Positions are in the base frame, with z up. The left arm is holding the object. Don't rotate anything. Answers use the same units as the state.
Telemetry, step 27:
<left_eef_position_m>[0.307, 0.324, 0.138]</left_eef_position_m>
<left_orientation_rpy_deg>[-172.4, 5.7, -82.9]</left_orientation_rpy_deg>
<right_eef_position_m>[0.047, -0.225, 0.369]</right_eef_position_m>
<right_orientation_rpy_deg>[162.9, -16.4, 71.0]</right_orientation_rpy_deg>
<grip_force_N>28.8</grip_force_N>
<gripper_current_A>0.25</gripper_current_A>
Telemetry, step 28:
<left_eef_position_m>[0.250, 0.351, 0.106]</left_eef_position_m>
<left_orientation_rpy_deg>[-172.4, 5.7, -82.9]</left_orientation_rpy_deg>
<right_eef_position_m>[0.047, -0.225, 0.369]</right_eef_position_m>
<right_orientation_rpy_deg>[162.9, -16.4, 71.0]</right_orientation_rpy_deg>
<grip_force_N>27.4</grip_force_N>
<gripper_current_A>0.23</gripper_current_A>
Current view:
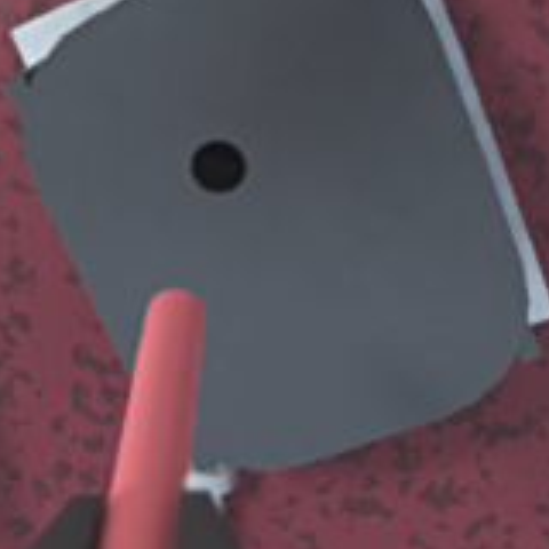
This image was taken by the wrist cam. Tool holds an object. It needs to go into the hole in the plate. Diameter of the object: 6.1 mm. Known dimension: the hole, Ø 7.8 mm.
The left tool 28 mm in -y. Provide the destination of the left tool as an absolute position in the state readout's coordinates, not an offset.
[0.250, 0.323, 0.106]

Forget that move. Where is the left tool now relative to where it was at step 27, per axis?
[-0.057, 0.027, -0.032]

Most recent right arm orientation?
[162.9, -16.4, 71.0]

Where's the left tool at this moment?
[0.250, 0.351, 0.106]
